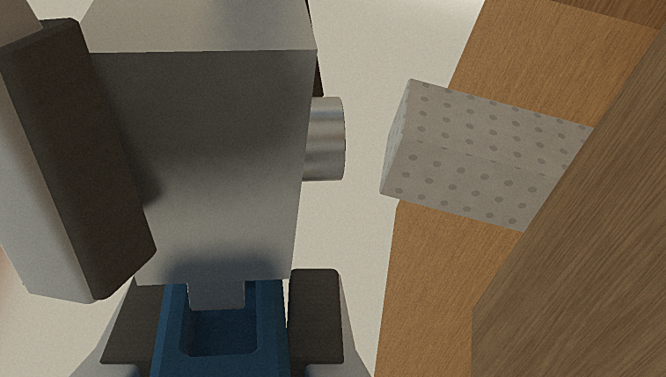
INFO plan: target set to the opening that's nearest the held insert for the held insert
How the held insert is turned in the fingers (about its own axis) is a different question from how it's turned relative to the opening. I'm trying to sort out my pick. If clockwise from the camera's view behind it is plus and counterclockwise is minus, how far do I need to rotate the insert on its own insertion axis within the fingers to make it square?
30°
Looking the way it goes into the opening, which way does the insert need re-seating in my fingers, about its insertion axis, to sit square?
Clockwise
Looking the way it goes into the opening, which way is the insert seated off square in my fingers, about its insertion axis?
Counterclockwise
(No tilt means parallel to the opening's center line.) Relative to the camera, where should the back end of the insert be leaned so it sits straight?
Away from the camera
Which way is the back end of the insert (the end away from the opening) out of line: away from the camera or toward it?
Toward it
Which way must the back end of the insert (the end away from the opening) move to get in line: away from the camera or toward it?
Away from the camera
